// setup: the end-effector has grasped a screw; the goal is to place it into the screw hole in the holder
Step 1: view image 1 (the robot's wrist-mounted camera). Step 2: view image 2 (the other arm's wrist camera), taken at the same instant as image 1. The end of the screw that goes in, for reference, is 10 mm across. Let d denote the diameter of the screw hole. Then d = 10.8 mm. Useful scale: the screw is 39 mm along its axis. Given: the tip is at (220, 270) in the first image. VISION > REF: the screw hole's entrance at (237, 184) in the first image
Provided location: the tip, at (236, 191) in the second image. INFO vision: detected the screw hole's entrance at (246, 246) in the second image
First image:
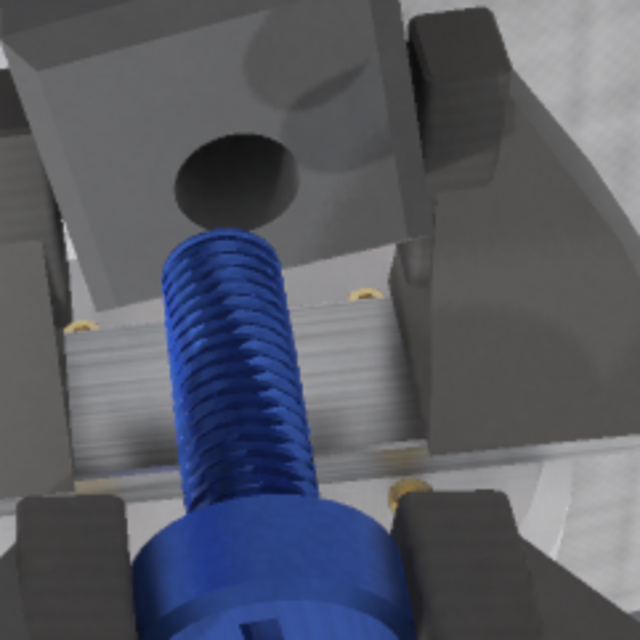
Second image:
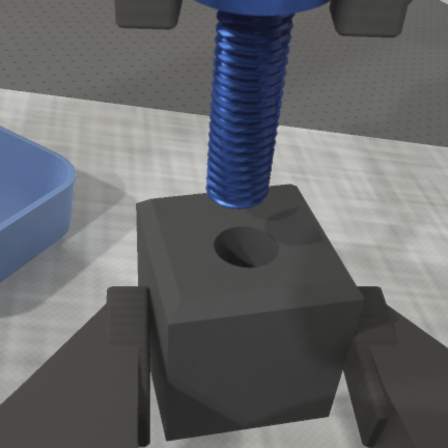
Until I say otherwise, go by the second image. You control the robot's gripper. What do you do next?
Tilt the screw's back end 2° away from the viewer, pivoting on its tip. Shift the screw 2.5 mm to the right. Then guide it straight in.
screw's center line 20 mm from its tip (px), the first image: (245, 454)
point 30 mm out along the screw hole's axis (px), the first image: (279, 435)
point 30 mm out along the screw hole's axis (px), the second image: (267, 76)
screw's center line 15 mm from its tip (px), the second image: (245, 104)
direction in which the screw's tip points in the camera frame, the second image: [0.02, 0.71, 0.70]
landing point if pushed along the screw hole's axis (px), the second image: (231, 245)
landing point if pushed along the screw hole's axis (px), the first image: (207, 186)
